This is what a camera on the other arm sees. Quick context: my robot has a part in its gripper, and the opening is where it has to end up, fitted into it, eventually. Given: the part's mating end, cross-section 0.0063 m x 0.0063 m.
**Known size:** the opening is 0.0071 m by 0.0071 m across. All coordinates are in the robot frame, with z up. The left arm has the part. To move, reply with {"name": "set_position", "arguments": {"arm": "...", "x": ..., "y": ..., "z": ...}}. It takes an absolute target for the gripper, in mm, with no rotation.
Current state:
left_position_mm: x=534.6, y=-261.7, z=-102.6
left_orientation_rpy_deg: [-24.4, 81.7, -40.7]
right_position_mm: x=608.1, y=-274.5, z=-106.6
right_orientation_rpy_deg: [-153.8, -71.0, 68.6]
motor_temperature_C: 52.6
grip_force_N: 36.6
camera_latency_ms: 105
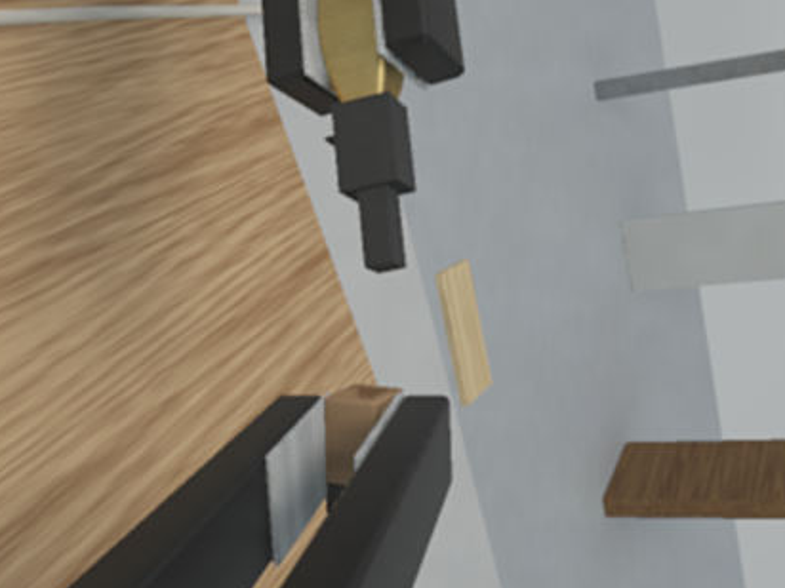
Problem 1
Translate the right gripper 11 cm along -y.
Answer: {"name": "set_position", "arguments": {"arm": "right", "x": 608.1, "y": -384.5, "z": -106.6}}
